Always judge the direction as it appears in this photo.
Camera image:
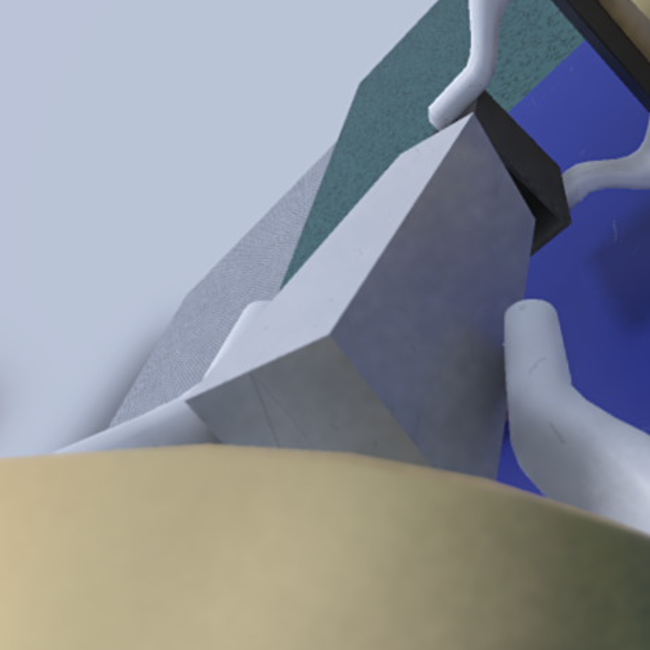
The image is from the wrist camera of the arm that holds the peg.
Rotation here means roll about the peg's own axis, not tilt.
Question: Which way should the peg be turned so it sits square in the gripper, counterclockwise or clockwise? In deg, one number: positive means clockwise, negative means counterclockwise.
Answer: 30
